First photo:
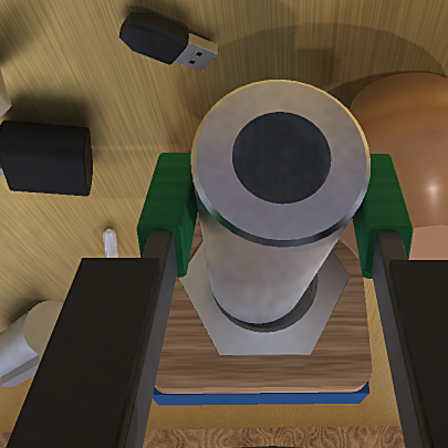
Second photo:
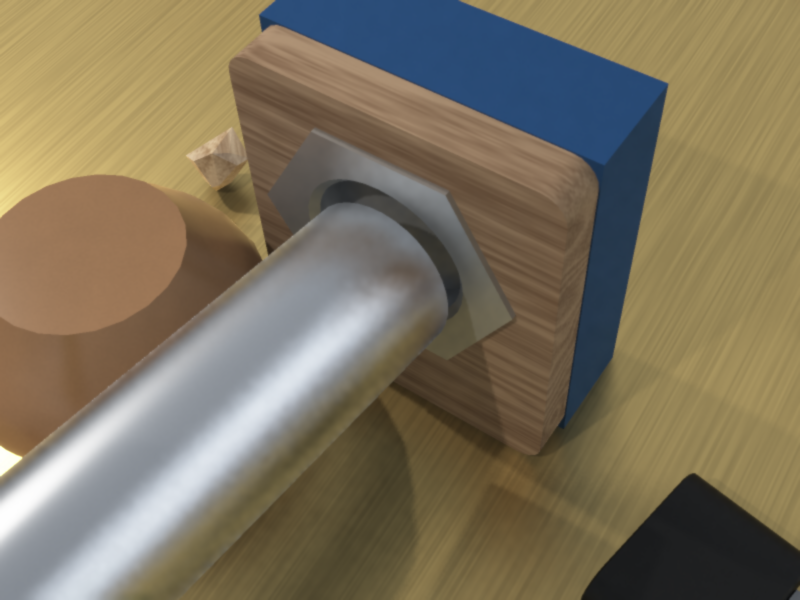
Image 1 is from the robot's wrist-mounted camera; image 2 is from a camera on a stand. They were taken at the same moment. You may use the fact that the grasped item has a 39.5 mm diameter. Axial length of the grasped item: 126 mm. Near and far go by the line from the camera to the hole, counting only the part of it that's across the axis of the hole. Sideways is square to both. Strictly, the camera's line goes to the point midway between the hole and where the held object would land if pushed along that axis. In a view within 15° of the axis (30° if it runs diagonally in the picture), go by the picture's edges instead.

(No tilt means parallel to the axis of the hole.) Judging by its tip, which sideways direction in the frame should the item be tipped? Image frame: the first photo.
Right
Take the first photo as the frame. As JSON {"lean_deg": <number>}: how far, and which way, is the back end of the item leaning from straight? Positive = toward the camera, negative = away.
{"lean_deg": 8}
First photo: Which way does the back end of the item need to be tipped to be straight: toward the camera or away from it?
The back end needs to be tipped away from the camera.
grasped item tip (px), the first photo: [257, 273]
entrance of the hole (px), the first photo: [264, 277]
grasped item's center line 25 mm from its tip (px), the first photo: [260, 259]
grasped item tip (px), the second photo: [378, 275]
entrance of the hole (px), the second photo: [383, 253]
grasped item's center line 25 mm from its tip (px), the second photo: [309, 338]
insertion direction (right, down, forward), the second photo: [0.57, -0.67, 0.48]
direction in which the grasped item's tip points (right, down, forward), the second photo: [0.59, -0.57, 0.57]
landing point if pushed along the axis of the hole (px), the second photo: [393, 258]
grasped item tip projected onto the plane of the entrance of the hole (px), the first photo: [257, 278]
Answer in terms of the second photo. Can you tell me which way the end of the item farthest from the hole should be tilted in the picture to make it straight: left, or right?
Right
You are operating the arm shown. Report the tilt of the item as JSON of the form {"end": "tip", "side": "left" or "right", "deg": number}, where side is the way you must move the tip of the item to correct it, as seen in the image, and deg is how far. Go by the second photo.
{"end": "tip", "side": "left", "deg": 5}
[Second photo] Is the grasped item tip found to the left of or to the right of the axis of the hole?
right
